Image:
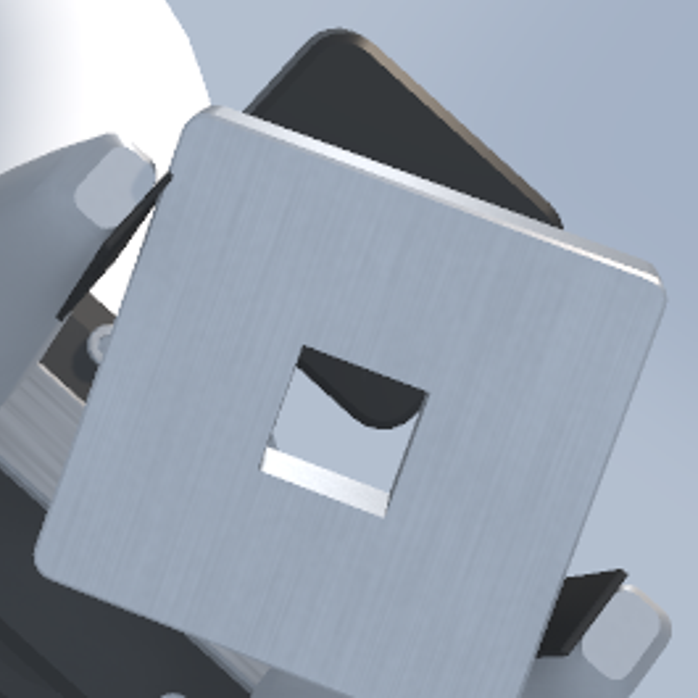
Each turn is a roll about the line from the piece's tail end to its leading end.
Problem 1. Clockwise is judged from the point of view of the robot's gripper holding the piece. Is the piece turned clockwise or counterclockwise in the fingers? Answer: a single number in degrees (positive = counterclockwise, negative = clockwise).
-21
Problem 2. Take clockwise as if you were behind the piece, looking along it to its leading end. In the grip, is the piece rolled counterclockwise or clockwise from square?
Clockwise
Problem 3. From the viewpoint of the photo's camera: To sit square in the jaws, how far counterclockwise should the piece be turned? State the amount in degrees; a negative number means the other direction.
-21
